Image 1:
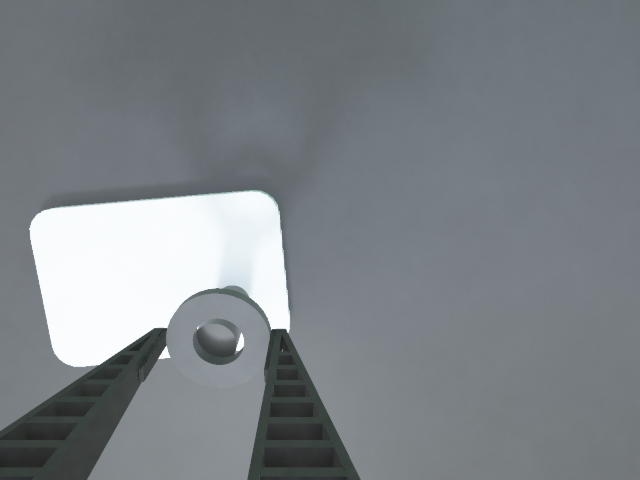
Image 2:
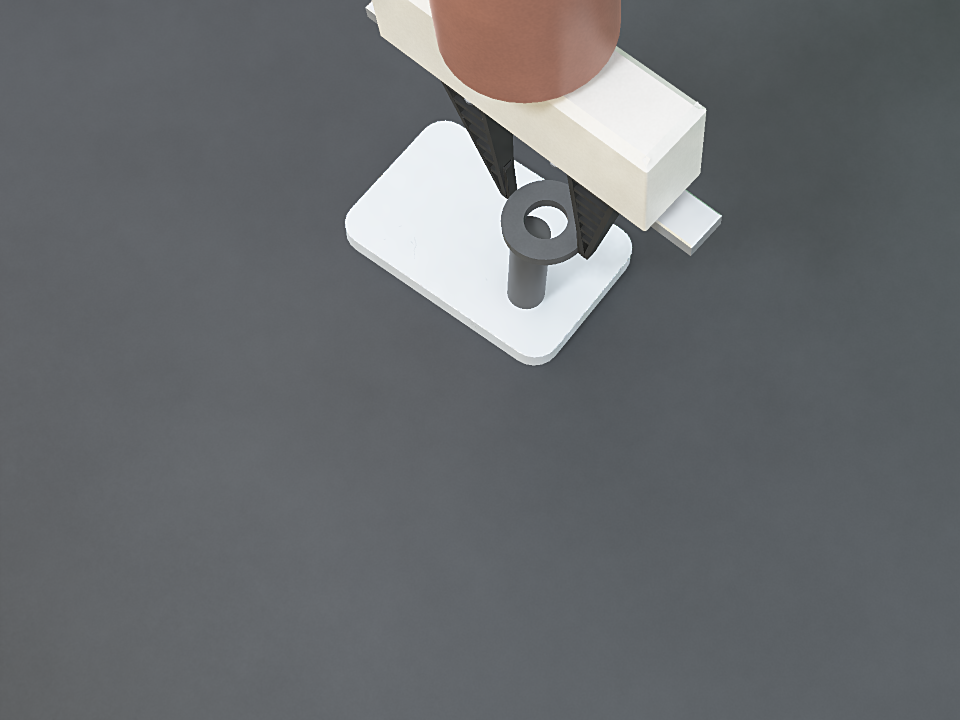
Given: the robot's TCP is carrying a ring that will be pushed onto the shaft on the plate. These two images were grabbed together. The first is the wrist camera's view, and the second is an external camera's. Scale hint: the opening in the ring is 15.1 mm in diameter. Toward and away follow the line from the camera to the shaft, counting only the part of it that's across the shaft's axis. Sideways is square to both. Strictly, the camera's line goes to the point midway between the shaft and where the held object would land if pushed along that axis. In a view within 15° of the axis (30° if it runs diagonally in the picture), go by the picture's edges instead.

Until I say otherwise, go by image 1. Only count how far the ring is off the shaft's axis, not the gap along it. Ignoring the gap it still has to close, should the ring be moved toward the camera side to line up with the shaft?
No
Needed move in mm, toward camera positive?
-5.3 mm
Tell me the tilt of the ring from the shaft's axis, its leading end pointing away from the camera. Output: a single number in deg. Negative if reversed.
-5.5
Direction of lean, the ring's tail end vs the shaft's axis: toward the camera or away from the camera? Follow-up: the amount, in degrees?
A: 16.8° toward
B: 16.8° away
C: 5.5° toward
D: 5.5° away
D
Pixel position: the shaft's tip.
(214, 345)
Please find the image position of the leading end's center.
(221, 335)
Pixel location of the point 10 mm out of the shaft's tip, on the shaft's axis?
(208, 358)
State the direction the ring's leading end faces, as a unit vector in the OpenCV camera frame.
[-0.02, -0.26, 0.97]
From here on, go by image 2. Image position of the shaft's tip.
(530, 233)
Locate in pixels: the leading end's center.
(546, 225)
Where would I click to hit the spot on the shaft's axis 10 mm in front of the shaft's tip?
(531, 218)
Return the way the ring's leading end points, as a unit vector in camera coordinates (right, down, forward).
[0.08, 0.39, 0.92]
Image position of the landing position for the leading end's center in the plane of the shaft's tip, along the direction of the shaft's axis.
(545, 230)
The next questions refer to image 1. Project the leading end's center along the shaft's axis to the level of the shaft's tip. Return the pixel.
(223, 331)
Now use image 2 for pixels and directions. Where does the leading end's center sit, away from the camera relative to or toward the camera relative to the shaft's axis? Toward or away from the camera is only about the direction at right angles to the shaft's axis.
Away
